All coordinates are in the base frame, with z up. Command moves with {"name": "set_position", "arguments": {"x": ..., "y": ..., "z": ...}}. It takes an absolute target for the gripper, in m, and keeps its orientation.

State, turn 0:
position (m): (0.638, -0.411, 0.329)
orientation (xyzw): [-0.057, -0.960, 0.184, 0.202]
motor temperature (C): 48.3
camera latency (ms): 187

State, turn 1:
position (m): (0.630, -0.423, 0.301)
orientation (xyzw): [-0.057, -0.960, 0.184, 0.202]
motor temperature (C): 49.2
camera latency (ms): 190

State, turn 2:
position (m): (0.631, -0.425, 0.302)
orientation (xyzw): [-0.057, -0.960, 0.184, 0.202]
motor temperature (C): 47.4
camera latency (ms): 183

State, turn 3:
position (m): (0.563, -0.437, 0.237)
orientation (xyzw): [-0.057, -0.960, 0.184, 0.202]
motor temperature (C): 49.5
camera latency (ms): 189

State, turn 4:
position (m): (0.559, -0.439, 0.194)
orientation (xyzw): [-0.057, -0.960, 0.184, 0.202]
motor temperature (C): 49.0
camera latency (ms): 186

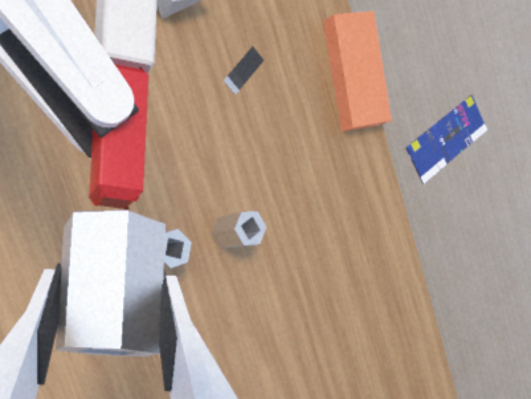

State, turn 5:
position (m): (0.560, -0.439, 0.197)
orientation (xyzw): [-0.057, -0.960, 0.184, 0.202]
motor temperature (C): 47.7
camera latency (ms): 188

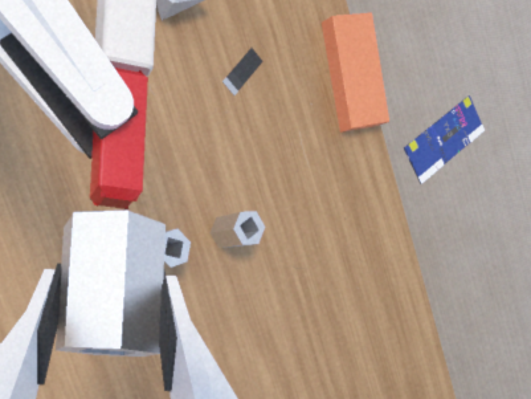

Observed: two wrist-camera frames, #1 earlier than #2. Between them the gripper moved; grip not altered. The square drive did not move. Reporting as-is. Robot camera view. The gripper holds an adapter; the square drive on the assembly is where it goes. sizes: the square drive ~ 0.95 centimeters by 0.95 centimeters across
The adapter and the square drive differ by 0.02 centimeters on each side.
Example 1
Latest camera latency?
188 ms
